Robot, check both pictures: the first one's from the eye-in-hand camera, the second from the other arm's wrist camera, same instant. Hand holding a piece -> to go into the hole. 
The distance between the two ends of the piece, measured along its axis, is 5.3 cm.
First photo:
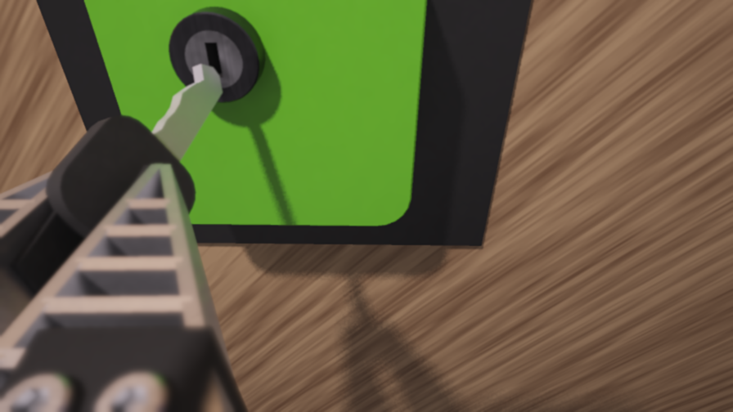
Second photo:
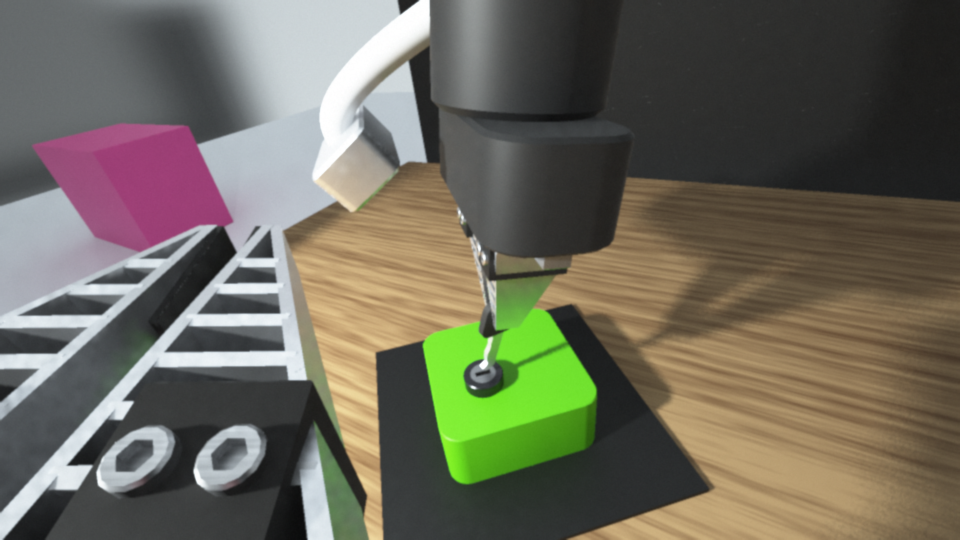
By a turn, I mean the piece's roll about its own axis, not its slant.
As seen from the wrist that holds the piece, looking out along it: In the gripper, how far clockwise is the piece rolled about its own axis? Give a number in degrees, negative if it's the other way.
-24
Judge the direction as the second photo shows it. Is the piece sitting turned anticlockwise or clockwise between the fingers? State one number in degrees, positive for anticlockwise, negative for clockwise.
24
